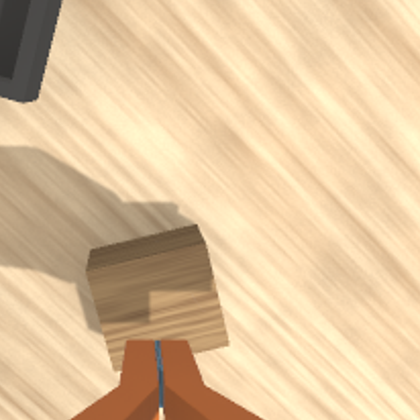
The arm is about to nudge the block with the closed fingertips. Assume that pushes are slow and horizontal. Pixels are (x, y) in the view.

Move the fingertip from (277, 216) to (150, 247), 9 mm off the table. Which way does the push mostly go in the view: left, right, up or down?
left

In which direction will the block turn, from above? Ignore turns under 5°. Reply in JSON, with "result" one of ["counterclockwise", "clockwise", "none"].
{"result": "counterclockwise"}
